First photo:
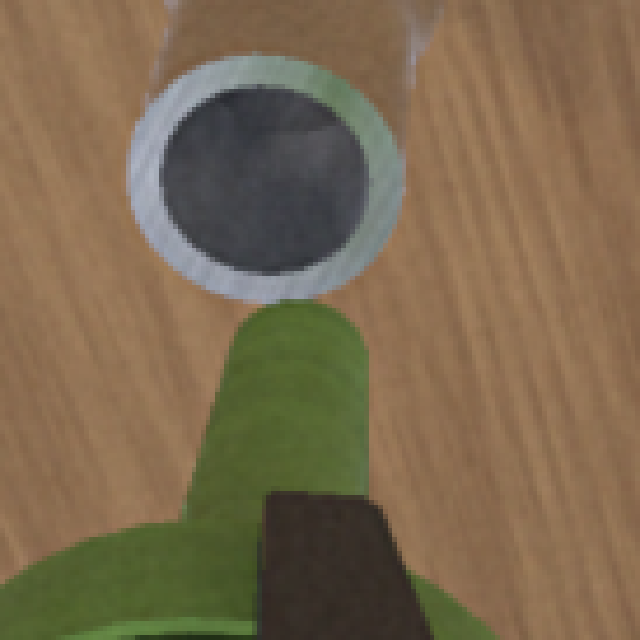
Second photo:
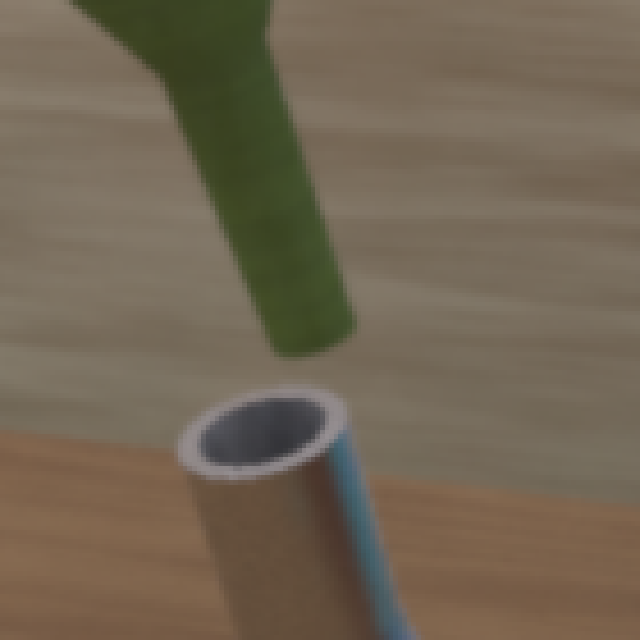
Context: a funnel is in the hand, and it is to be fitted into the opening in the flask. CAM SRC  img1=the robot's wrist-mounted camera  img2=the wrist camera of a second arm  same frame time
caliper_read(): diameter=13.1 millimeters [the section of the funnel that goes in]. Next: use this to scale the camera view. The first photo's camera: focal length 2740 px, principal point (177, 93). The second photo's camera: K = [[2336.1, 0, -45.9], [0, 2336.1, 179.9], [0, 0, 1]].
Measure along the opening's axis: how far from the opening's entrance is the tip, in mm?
11.8 mm
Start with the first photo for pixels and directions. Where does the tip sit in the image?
(298, 363)
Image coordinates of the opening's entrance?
(264, 181)
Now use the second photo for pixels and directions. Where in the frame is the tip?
(314, 337)
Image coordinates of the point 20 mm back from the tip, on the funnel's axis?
(259, 186)
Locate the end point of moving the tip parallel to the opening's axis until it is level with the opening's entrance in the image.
(338, 422)
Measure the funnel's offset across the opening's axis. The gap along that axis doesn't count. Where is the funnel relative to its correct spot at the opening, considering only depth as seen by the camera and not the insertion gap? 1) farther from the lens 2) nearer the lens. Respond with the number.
2
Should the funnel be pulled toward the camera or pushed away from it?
pushed
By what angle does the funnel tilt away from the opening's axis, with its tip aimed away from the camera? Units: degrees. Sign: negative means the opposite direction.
-4
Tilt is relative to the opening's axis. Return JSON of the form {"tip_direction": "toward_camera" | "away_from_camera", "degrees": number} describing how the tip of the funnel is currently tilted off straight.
{"tip_direction": "toward_camera", "degrees": 4}
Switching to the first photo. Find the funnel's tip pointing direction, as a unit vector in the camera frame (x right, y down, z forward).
[0.10, -0.33, 0.94]
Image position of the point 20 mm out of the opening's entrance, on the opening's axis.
(240, 308)
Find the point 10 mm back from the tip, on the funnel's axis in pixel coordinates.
(290, 423)
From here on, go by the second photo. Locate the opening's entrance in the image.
(261, 431)
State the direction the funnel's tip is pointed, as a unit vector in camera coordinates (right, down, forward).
[0.36, 0.89, 0.27]
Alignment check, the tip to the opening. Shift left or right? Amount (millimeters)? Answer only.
9.2 mm left
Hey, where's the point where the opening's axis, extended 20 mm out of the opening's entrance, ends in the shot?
(219, 288)
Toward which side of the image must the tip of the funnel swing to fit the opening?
Left
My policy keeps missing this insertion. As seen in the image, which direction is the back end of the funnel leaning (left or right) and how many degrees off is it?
Left, 4 degrees
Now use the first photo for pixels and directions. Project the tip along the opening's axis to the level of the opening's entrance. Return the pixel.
(310, 286)
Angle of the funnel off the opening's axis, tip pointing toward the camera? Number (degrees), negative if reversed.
-5
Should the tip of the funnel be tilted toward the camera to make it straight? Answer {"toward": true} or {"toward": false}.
{"toward": true}
